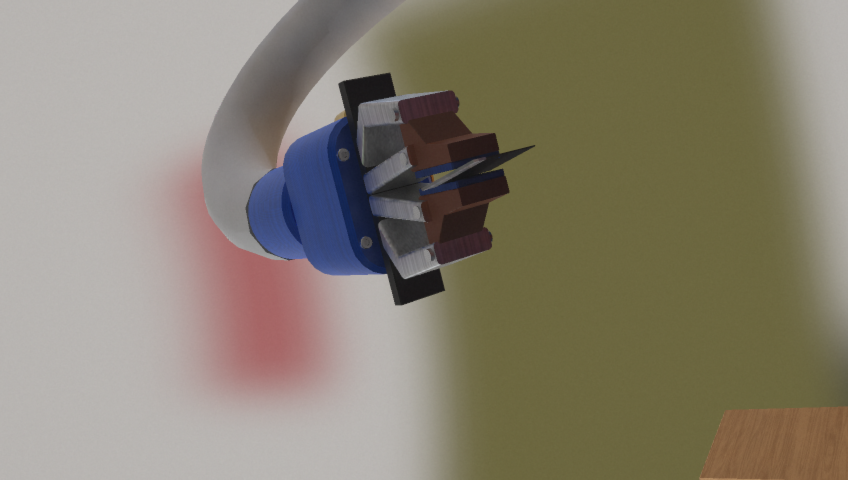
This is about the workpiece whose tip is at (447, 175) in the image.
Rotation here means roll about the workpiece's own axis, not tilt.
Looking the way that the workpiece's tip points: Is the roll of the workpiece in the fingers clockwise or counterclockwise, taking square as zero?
clockwise
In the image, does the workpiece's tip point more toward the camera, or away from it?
toward
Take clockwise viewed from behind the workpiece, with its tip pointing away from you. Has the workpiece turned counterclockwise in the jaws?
no
